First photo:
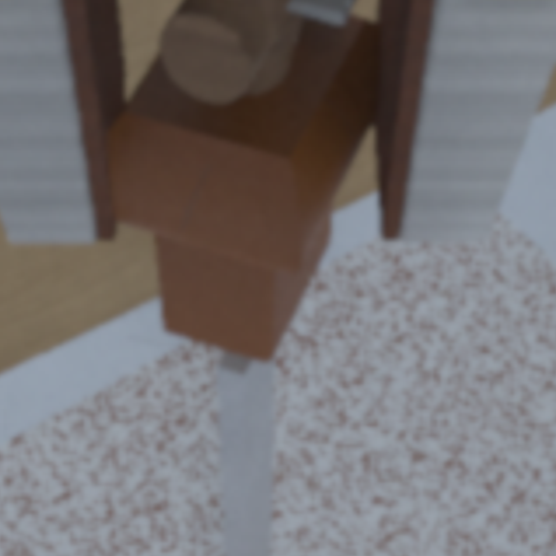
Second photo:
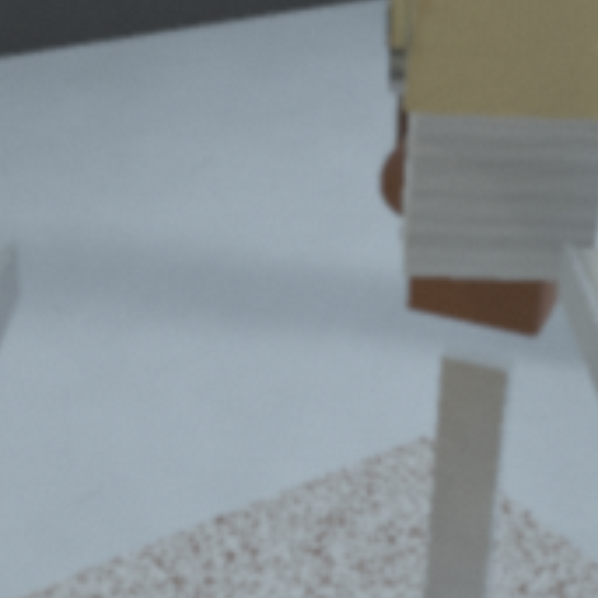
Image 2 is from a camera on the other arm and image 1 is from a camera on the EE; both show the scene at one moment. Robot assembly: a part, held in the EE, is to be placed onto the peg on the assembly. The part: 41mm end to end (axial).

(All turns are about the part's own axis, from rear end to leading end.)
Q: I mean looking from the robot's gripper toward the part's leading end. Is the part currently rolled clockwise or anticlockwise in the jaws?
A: Clockwise
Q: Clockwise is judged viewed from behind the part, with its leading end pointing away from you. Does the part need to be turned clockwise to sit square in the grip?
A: No
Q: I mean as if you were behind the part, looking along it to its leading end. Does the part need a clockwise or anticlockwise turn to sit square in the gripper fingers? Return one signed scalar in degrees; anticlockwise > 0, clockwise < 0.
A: 21.7
